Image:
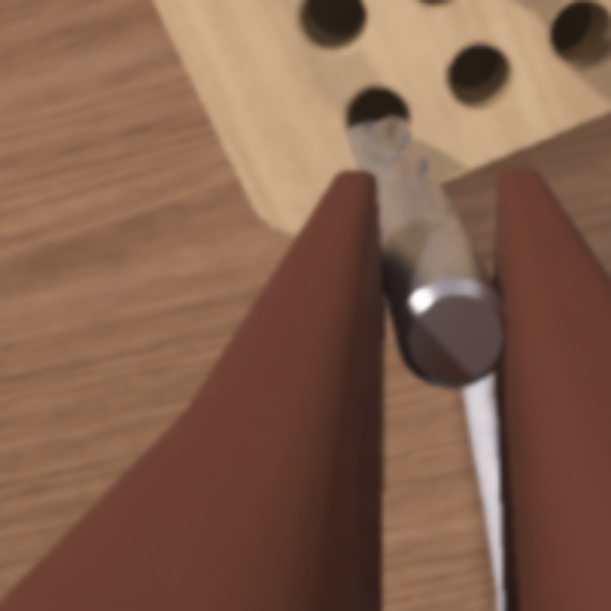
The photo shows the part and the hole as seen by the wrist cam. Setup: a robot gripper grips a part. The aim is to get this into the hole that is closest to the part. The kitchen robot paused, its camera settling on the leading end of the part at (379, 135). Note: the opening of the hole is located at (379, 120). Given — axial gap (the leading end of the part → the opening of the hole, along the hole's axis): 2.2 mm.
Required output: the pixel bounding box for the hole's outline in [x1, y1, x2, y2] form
[346, 88, 411, 152]

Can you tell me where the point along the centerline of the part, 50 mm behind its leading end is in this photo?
(424, 255)

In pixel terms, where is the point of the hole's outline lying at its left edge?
(346, 120)

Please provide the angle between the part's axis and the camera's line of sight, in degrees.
12°

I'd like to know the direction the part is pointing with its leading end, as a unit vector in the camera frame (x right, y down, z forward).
[-0.11, -0.29, 0.95]

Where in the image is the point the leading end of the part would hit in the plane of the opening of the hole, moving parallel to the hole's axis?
(379, 132)

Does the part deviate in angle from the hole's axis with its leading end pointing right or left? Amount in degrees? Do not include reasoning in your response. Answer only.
left, 4°

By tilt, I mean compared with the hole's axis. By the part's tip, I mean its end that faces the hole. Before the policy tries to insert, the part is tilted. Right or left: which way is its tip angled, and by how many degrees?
Left, 4 degrees

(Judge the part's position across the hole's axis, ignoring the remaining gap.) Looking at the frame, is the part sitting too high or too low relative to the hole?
Too low

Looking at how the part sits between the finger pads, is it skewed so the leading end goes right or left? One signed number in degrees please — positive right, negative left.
-7
